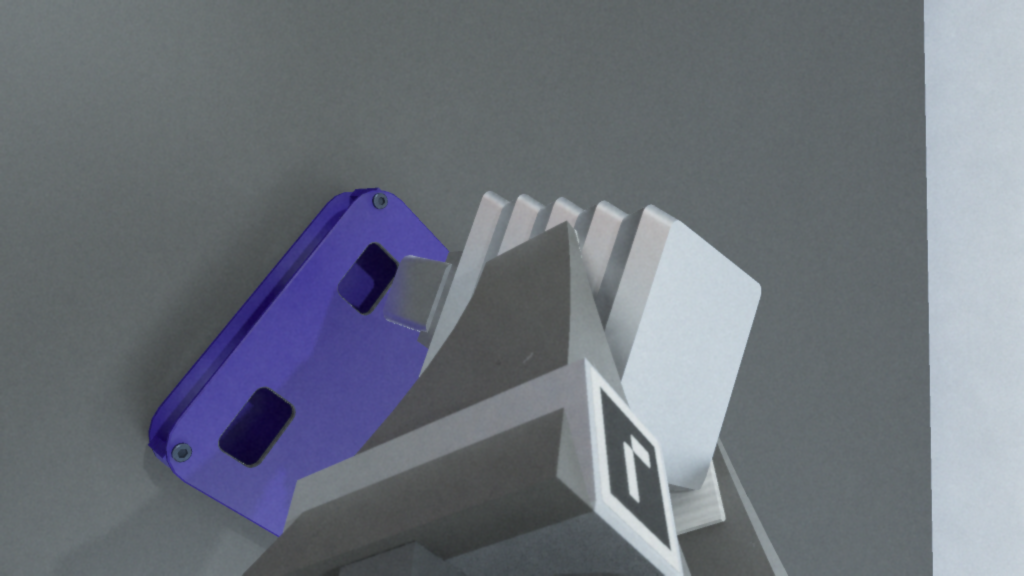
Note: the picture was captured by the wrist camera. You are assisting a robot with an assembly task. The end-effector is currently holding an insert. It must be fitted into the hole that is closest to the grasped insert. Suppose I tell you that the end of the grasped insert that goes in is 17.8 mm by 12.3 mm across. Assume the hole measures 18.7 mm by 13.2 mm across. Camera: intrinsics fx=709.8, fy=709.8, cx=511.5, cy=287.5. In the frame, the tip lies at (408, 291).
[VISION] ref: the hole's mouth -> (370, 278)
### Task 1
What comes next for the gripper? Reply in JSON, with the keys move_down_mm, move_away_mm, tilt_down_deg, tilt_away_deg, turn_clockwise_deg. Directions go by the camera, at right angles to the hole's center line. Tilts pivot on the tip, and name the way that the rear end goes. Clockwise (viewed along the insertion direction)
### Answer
{"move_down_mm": -2.2, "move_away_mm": 1.3, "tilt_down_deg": -4, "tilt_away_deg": -5, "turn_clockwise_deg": 20}
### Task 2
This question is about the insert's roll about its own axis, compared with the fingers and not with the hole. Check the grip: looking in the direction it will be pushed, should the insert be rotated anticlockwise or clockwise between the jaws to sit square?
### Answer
It should be rotated clockwise between the jaws.
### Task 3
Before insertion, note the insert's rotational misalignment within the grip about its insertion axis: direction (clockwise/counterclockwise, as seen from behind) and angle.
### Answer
Counterclockwise, 20.0°
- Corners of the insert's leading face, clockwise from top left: (403, 254), (435, 268), (414, 328), (380, 316)
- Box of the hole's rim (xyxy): [334, 238, 403, 318]
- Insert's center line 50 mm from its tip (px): (549, 328)
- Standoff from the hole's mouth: 23 mm
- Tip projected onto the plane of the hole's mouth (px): (365, 285)
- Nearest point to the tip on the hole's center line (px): (414, 284)
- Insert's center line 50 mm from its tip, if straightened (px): (539, 311)
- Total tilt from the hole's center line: 6.1 degrees
